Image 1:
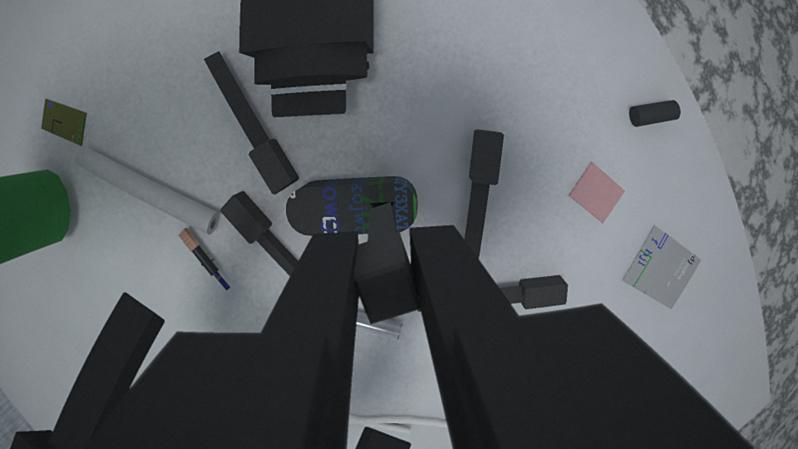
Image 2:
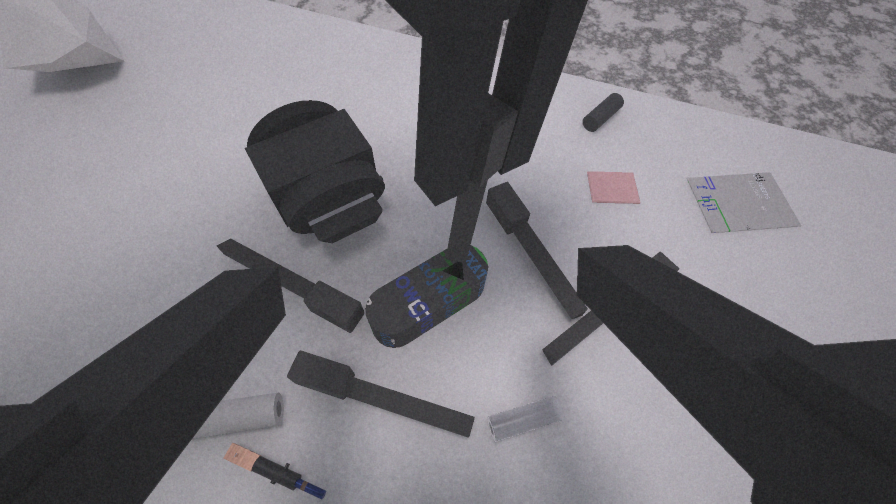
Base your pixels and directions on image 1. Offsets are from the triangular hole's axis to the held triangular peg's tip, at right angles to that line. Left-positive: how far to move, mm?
0.8 mm

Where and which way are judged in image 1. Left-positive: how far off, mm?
-0.8 mm

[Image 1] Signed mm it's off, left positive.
-0.8 mm

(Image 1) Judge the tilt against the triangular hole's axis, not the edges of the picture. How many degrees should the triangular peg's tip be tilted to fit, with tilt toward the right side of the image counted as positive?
5.7°

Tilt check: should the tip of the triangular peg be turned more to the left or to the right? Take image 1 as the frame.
right

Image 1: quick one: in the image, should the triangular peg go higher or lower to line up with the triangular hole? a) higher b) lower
b

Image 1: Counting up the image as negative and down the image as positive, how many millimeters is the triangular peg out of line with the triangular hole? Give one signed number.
-1.7 mm

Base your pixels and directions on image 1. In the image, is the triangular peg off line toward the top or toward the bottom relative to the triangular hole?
Toward the top

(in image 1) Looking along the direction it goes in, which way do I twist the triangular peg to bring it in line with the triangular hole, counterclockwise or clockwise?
Twist it 15.1° clockwise.

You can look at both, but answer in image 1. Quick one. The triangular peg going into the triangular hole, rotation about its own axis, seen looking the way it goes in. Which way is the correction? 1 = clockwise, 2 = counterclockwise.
1

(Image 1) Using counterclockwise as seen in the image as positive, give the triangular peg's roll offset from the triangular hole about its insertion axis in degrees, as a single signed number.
15.1
